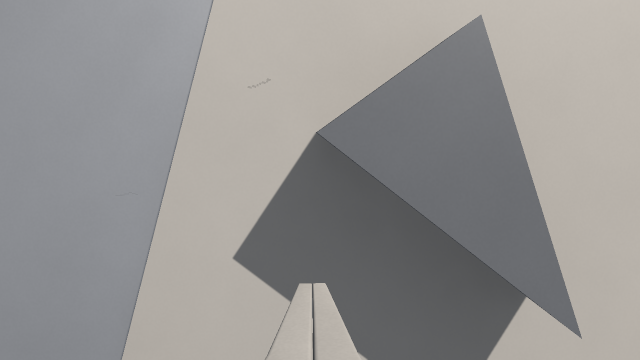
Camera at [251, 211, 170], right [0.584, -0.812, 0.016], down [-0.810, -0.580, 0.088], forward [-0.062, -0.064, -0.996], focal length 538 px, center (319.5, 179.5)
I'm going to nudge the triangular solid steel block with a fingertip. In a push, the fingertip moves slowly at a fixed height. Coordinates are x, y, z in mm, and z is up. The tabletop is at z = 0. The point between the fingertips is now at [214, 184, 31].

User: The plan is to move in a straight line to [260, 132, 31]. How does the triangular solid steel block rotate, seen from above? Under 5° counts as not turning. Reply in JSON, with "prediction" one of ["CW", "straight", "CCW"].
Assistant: {"prediction": "CCW"}

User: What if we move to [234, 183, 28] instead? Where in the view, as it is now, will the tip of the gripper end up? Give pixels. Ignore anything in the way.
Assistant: [360, 244]

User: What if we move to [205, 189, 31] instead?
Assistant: [279, 322]

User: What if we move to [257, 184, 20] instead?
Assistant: [401, 170]
